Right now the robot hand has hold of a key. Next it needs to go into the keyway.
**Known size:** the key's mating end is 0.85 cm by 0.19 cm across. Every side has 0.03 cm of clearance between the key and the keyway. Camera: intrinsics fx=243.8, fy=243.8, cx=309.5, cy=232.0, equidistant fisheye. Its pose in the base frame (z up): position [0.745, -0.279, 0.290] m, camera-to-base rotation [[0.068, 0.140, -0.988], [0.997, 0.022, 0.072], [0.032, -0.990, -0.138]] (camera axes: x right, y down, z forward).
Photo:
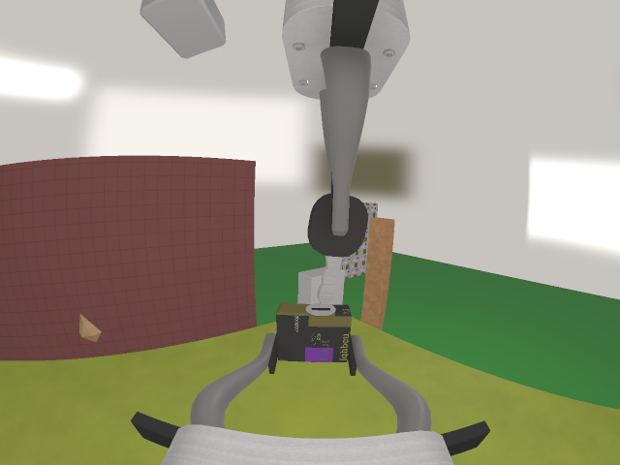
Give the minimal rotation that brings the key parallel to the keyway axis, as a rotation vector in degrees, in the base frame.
[9, -1, 0]

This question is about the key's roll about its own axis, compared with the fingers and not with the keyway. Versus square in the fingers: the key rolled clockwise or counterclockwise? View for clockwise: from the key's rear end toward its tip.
Counterclockwise

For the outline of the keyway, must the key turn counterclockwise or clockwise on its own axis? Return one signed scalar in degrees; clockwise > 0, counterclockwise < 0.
23

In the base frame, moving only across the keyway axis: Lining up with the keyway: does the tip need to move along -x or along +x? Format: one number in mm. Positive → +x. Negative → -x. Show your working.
Move right ≈ -0.8 mm, along [0.13, 0.99, 0.02]
Move farther from the camera ≈ 3.5 mm, along [-0.99, 0.13, 0.00]
x: -0.8 × 0.13 + 3.5 × -0.99 = -3.6 mm
Answer: -3.6

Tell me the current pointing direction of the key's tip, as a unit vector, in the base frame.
[-0.02, -0.15, -0.99]

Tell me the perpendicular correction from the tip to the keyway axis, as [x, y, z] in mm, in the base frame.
[-3.6, -0.4, 0.0]

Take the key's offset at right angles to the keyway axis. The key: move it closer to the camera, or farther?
Farther
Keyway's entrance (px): (320, 309)
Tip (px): (322, 303)
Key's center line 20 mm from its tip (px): (331, 262)
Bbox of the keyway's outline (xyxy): [311, 307, 330, 310]
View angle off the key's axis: 66 degrees
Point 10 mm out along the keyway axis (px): (321, 290)
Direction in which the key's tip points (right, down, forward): [-0.18, 0.97, 0.15]
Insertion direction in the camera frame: [-0.02, 0.99, 0.14]
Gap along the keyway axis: 4.9 mm
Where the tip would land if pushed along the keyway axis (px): (322, 312)
